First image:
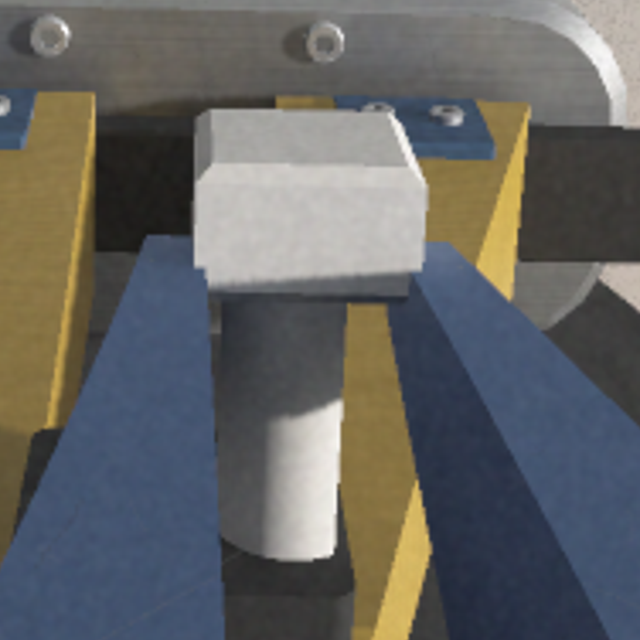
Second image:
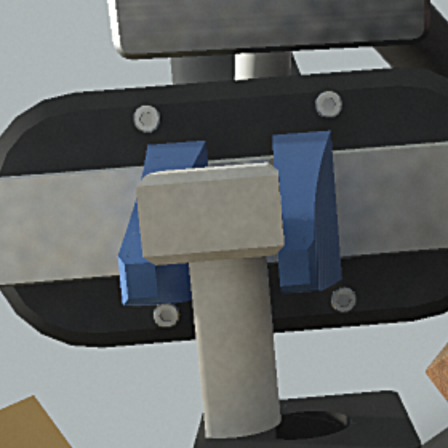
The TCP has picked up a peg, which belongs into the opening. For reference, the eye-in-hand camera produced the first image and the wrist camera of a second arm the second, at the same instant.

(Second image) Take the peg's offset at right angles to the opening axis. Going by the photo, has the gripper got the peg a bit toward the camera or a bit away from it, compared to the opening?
A bit away from the camera, 2.4 mm.

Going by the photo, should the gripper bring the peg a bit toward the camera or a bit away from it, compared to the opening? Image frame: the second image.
A bit toward the camera, 2.4 mm.

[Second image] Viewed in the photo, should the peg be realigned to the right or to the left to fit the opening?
Right

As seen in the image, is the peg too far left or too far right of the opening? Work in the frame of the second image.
Too far left

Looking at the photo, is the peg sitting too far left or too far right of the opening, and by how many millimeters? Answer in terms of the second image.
Too far left, 7.1 mm
